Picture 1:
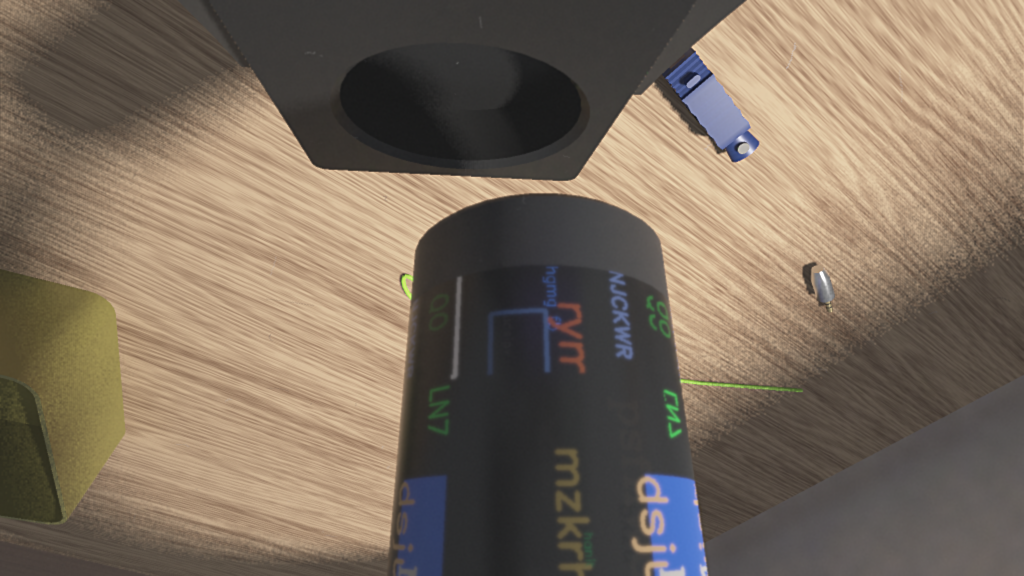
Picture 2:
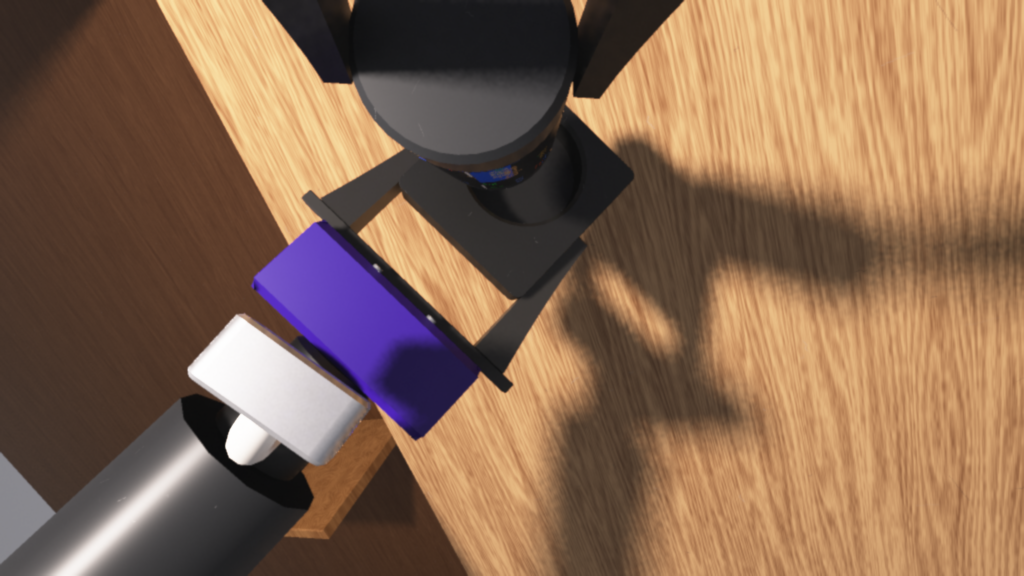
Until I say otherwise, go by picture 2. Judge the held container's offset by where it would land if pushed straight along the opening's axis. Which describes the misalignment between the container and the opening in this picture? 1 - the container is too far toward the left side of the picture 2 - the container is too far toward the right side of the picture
1

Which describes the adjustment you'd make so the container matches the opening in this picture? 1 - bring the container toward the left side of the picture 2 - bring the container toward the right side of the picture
2

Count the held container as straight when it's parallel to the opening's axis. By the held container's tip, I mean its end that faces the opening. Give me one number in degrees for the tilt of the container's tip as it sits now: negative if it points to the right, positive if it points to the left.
-4.7°

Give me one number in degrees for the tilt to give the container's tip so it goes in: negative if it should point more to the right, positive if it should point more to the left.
+4.7°

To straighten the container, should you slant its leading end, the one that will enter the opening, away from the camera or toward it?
toward

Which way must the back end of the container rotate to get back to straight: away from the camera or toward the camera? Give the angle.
Away from the camera, 14.9°

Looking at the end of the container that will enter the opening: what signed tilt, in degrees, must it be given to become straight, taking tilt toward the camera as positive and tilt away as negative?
14.9°
